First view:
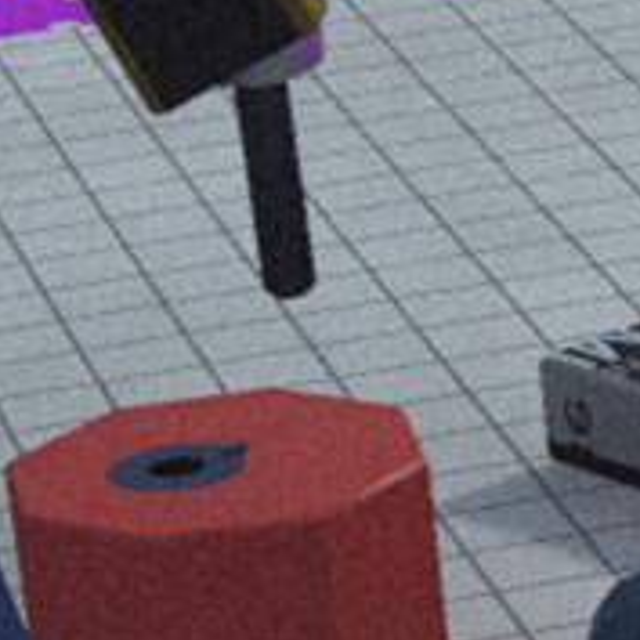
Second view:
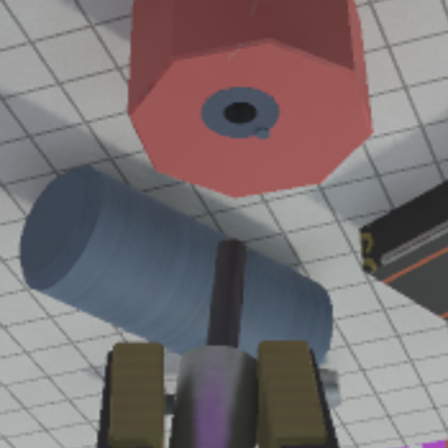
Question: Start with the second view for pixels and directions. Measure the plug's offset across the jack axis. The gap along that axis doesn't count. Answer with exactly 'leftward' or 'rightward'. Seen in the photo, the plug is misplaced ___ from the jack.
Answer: leftward
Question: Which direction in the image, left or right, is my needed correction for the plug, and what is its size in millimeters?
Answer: Right, 1.3 mm
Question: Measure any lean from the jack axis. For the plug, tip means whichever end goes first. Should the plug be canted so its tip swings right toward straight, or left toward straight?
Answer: Left
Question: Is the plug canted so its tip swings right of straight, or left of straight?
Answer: Right
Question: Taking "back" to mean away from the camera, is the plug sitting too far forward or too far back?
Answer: too far back
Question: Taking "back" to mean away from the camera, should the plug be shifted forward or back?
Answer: forward
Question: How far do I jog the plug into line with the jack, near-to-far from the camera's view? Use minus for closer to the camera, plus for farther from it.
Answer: -10.3 mm
